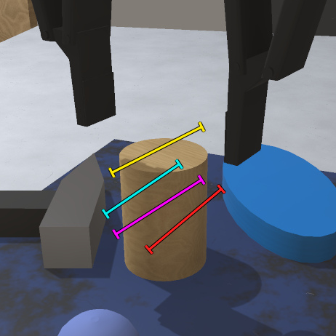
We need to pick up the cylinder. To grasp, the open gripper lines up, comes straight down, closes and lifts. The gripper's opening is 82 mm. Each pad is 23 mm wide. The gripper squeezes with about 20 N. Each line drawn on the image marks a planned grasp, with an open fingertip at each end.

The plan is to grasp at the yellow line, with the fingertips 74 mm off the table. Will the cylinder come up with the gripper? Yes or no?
No
